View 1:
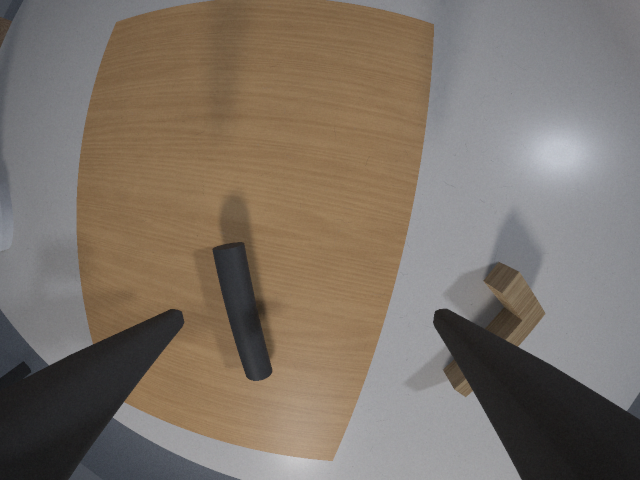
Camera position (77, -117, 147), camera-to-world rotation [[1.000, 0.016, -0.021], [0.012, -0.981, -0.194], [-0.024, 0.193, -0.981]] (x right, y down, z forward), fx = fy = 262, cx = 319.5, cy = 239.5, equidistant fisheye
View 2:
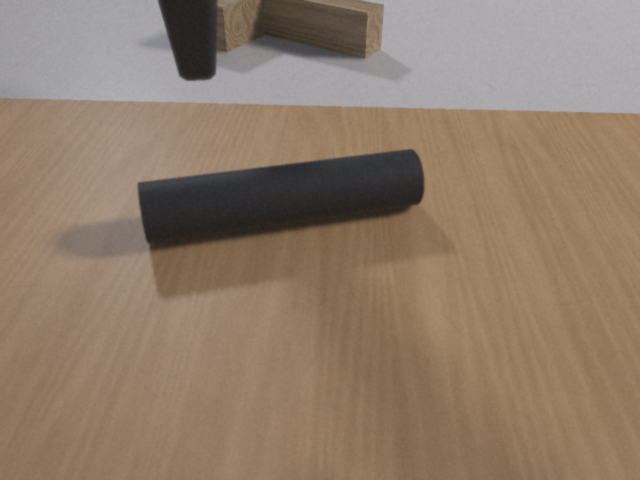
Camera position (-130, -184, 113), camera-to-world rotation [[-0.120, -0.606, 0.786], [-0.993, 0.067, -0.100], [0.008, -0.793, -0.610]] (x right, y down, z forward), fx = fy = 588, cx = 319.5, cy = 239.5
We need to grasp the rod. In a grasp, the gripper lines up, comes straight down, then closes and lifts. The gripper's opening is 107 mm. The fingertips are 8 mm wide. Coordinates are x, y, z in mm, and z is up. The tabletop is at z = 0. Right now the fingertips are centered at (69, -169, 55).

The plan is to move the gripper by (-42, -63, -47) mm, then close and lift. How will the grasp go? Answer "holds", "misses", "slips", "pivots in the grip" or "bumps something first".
holds

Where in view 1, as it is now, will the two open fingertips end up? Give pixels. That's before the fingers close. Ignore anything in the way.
(182, 357) and (328, 368)

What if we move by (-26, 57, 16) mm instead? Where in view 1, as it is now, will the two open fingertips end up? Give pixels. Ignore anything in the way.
(100, 189) and (394, 165)

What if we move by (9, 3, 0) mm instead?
(200, 314) and (454, 310)

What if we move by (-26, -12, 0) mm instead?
(145, 332) and (370, 345)

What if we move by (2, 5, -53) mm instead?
(226, 271) and (405, 268)

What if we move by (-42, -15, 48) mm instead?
(64, 381) and (334, 446)

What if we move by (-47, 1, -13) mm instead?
(126, 294) and (321, 304)
